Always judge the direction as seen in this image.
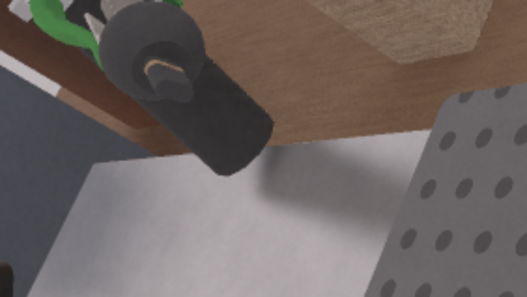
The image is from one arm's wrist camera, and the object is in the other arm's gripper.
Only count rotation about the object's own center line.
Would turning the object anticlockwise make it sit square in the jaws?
No
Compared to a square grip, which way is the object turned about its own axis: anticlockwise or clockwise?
Anticlockwise
